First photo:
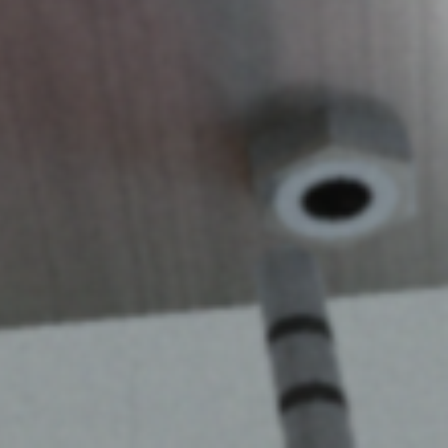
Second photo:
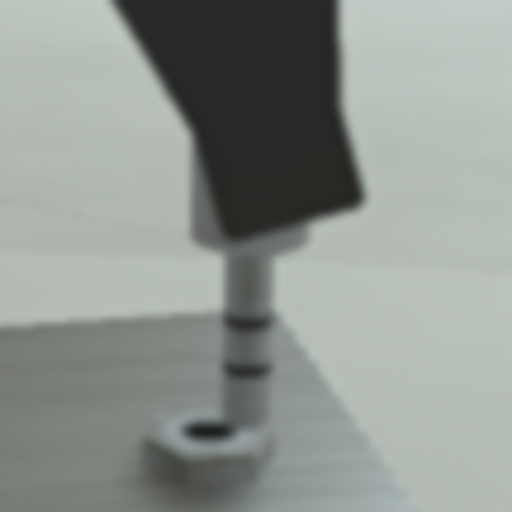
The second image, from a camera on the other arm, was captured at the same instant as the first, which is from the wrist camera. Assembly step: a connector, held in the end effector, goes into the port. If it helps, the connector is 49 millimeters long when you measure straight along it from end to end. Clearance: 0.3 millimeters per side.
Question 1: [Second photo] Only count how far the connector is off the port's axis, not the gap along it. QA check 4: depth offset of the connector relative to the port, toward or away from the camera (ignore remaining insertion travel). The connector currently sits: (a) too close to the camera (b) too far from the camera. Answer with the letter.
a

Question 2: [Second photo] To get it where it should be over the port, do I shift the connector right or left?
left

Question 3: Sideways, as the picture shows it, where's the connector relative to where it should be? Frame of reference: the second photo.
Too far right
